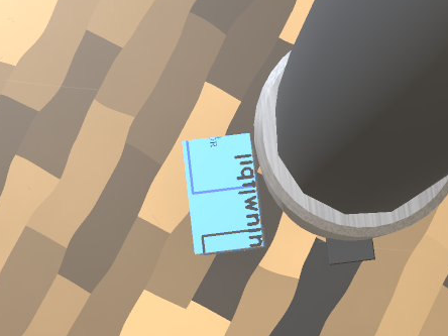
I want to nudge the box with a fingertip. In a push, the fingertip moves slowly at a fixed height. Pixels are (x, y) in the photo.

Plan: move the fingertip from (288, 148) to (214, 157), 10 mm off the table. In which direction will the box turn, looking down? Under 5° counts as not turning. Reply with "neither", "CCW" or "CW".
CCW
